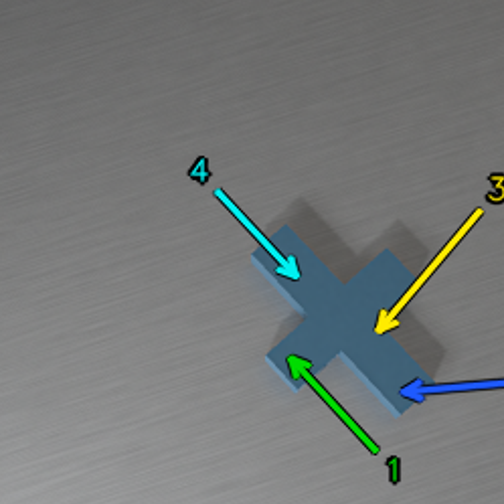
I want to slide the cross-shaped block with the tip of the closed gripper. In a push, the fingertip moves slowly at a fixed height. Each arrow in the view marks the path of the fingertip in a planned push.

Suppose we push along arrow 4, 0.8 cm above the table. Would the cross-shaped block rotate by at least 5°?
No
